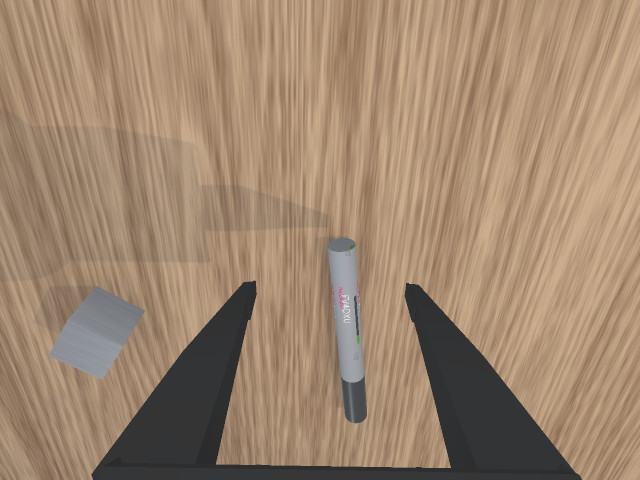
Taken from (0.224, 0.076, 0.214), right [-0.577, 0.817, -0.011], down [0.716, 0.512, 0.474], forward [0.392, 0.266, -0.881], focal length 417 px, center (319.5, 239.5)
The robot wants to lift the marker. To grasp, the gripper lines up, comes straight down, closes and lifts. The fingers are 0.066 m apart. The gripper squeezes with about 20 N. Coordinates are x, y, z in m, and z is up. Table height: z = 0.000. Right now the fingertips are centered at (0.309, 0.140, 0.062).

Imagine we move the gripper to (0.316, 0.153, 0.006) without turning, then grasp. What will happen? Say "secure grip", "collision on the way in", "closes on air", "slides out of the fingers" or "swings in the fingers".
secure grip

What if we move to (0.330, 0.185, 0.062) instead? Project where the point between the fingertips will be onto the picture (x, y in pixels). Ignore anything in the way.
(379, 361)

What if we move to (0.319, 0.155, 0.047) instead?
(343, 299)

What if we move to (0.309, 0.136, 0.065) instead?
(323, 289)

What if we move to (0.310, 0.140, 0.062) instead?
(329, 290)

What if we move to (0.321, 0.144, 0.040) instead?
(323, 282)

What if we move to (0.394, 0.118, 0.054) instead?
(202, 367)

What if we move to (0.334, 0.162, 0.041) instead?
(337, 317)
